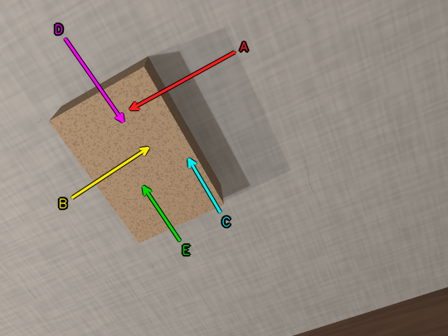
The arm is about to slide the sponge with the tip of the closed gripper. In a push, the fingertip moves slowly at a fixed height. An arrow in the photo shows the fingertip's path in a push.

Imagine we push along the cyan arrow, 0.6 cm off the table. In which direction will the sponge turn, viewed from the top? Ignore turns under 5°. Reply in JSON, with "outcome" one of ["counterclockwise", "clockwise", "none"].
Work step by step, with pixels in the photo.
The push goes from (219, 211) to (189, 159).
In the photo, it goes mostly up.
The center of mass is at (143, 155). Projected to the push's height, it's at (144, 150).
The push's line passes right of the center of mass.
Pushing up, right of the center of mass, turns it counterclockwise.
Answer: {"outcome": "counterclockwise"}
